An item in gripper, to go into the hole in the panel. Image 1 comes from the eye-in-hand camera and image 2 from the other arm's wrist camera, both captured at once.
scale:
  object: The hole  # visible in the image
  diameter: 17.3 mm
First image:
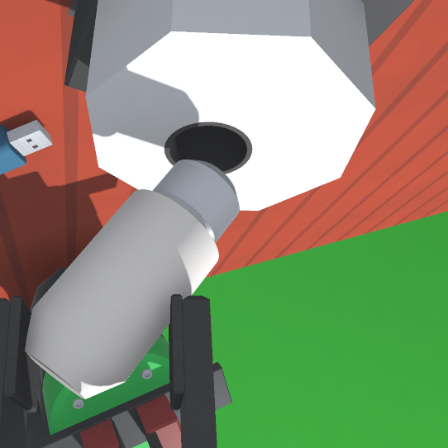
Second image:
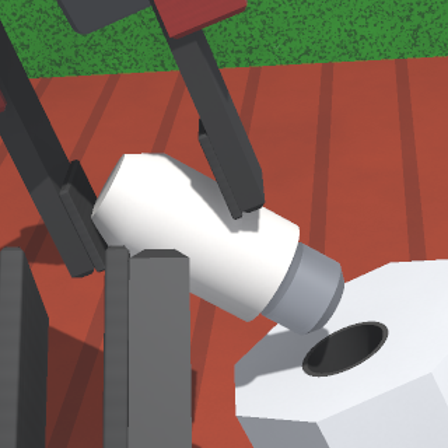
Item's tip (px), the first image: x=212, y=181
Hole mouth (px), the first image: x=208, y=150
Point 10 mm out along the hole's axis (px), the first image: x=207, y=189
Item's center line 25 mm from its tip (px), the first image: x=141, y=268
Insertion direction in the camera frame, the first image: [0.05, -0.93, 0.37]
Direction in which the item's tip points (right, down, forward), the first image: [0.59, -0.75, 0.28]
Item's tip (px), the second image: x=329, y=304
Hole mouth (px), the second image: x=344, y=348
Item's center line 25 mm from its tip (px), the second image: x=224, y=248
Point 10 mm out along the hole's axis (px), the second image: x=324, y=308
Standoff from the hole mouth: 0.010 m
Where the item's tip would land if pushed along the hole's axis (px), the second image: x=348, y=341
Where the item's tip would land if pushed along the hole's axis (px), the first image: x=213, y=144
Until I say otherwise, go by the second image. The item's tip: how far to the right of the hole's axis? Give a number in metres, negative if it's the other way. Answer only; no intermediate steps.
0.001
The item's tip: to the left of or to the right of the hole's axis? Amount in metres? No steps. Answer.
0.001 m right
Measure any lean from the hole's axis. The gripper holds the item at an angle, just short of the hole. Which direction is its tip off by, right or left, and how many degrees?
Right, 33 degrees
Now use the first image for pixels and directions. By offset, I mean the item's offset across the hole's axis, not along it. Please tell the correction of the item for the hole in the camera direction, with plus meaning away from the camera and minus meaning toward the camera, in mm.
+2 mm
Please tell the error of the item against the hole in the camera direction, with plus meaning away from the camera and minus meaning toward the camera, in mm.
-2 mm
